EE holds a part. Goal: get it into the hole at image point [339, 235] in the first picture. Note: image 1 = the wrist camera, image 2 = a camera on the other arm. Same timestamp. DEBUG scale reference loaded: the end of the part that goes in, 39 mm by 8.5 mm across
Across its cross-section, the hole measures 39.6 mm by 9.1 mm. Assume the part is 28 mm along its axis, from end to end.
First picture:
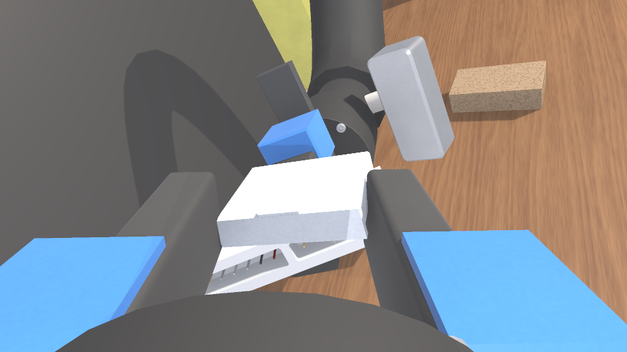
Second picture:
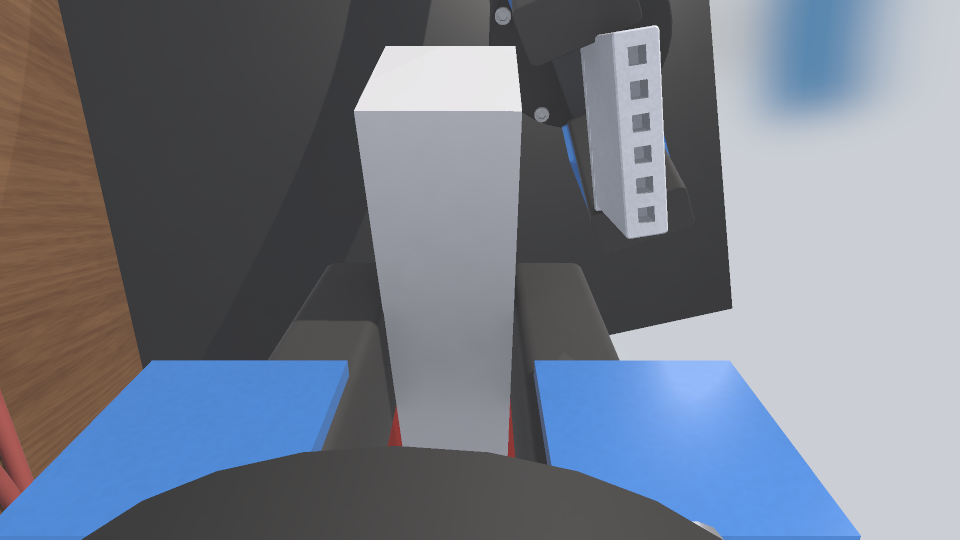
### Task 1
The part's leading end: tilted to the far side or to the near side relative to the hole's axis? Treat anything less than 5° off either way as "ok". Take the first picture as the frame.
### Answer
Near side
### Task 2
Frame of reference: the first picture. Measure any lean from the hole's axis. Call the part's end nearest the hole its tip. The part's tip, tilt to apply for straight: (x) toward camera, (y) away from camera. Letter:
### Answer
y
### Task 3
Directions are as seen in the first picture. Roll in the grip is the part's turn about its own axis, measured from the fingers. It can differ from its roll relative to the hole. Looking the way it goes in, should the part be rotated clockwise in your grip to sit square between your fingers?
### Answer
Yes
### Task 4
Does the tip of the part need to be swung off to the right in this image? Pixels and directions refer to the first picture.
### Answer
No.
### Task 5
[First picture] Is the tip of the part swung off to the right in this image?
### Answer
Yes.
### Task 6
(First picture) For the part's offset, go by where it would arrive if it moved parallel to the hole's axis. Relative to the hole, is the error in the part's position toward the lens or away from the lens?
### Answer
Toward the lens
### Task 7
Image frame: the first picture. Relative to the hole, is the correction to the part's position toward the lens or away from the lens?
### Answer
Away from the lens
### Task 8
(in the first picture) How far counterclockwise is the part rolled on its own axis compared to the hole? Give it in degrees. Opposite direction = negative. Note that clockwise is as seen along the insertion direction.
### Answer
-9
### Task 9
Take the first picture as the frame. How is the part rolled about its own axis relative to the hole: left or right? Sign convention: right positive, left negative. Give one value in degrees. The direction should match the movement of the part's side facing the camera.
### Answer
9
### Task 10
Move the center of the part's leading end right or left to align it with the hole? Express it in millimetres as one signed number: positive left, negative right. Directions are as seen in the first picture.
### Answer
-7
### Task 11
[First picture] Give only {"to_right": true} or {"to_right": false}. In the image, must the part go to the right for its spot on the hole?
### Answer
{"to_right": true}
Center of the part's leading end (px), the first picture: [310, 171]
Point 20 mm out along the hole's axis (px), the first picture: [344, 267]
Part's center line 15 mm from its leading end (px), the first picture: [298, 199]
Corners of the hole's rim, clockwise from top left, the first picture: [287, 244], [384, 206], [392, 225], [297, 261]
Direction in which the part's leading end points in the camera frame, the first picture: [0.23, -0.53, 0.81]
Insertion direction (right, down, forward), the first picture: [-0.02, -0.40, 0.92]
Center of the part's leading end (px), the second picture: [642, 139]
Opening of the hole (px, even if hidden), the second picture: [456, 191]
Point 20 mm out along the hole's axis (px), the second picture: [461, 141]
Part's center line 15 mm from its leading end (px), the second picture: [621, 129]
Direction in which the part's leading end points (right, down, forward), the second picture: [0.03, 0.35, -0.94]
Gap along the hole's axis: 15 mm
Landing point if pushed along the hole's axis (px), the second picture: [659, 176]
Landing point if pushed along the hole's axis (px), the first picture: [310, 155]
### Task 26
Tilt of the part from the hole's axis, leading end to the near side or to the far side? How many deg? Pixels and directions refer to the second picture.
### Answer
16° to the near side
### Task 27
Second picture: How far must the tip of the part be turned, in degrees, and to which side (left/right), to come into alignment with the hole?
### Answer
7 degrees, left
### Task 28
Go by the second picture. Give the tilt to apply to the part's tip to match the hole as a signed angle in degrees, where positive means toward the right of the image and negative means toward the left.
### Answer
-7°
